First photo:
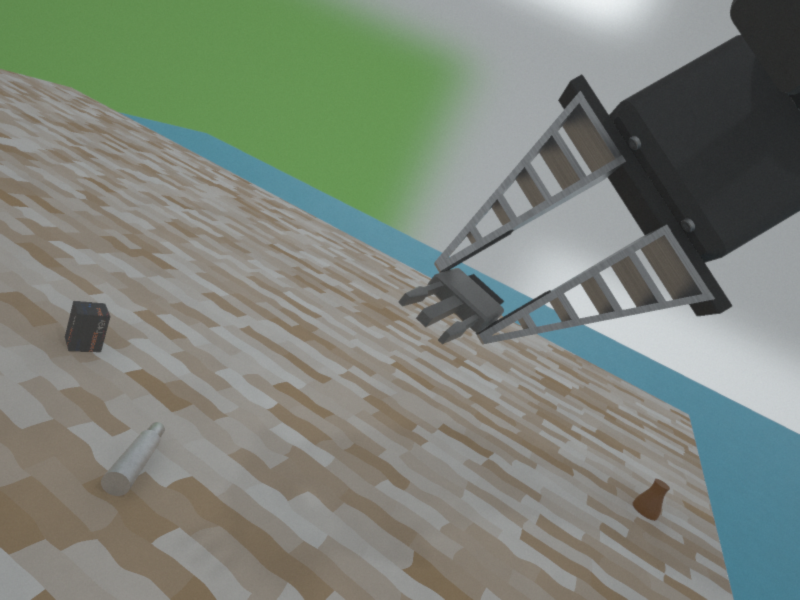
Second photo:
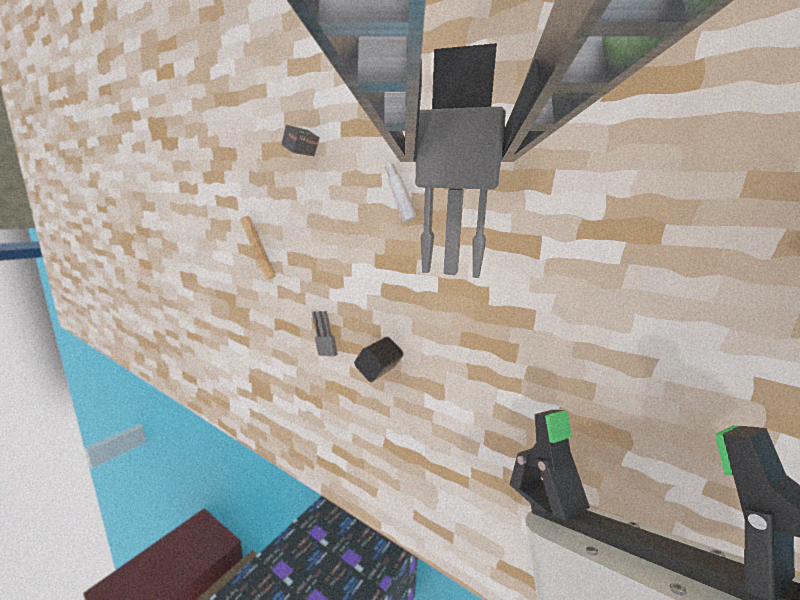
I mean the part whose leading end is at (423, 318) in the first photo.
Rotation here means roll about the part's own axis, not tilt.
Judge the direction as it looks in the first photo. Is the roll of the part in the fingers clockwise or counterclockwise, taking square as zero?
Counterclockwise

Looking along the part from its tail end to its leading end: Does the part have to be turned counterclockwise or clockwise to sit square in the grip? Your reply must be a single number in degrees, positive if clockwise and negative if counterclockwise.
-18.0
